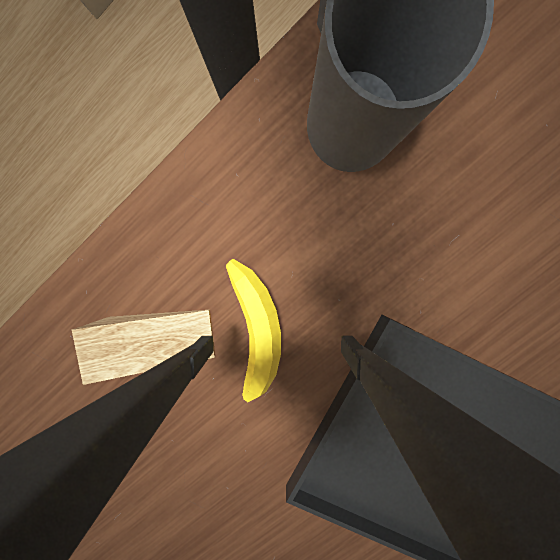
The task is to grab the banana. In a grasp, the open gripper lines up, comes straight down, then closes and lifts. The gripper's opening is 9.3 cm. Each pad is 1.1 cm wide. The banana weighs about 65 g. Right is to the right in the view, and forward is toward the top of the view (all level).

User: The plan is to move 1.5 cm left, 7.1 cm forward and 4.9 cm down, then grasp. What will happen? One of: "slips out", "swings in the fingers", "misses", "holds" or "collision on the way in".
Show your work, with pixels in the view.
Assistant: Open fingertips: (212, 248) and (312, 247)
Their height above the table: 1.0 cm
Way in: clear.
Between the pads: nothing. They close 0.9 cm to the side of it.
Answer: misses
